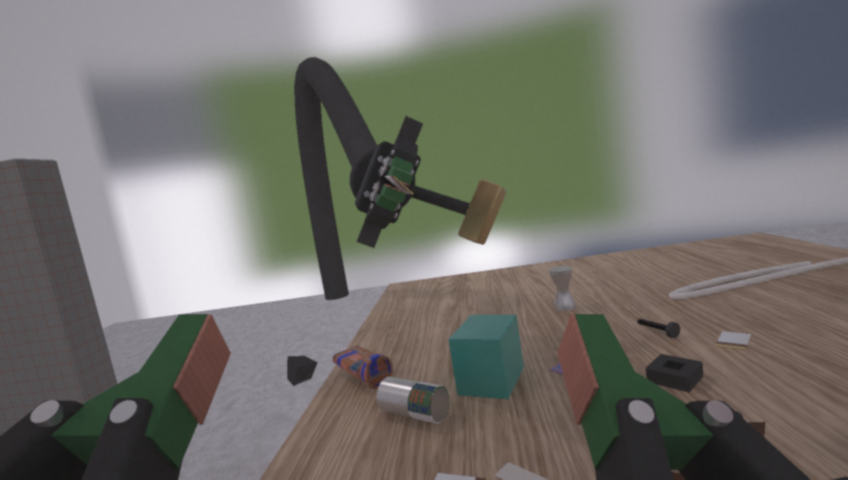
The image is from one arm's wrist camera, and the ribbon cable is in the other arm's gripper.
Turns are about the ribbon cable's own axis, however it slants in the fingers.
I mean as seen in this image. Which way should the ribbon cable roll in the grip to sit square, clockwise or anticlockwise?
Anticlockwise

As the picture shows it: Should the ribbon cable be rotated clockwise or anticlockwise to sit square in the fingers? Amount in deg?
Anticlockwise, 20°

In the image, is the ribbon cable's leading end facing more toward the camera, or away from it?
Toward

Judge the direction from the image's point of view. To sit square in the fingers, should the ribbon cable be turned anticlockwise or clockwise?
Anticlockwise

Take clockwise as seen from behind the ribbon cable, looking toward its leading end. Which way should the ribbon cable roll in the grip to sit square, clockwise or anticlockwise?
Clockwise
